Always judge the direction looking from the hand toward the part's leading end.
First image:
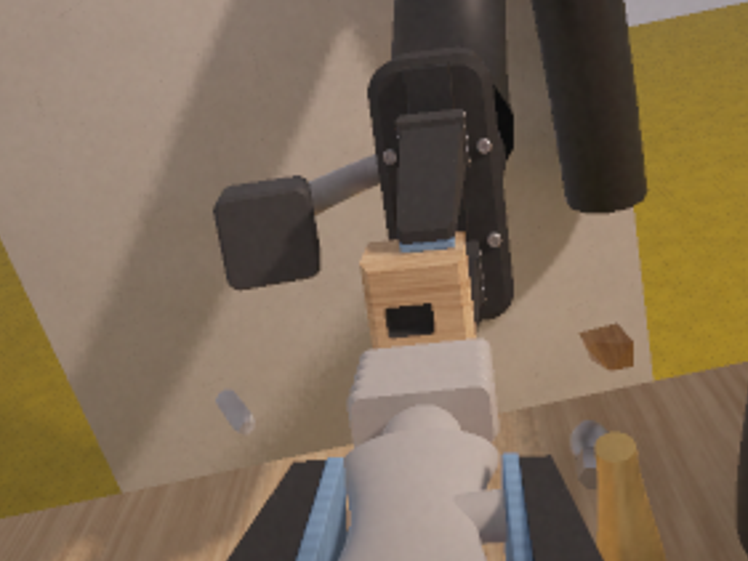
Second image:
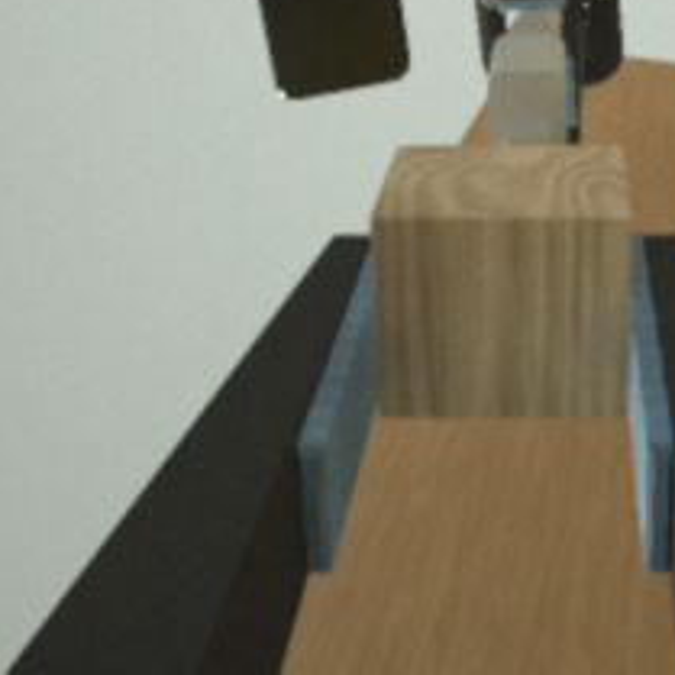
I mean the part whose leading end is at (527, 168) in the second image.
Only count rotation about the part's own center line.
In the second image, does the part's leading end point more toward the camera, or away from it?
Toward
